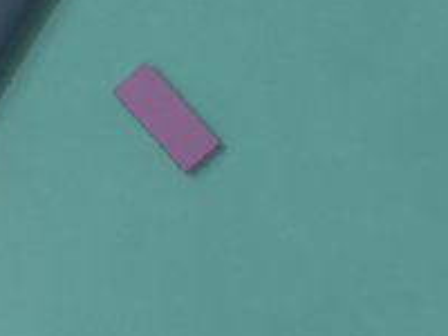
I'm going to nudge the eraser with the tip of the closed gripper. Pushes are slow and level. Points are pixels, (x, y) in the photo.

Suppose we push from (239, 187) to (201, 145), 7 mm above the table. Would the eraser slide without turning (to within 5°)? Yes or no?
Yes
